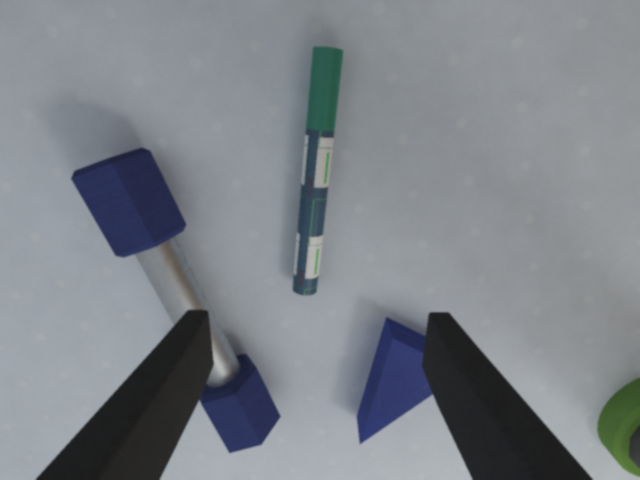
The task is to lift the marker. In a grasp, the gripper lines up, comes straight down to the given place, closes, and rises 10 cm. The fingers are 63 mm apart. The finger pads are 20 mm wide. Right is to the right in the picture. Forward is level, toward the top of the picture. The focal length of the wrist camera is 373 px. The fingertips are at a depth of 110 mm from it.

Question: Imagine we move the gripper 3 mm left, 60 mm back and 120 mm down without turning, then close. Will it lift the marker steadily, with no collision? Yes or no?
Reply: No

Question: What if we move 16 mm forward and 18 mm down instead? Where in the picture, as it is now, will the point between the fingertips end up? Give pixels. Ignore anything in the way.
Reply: (318, 264)

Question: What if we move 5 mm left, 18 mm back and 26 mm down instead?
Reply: (305, 338)
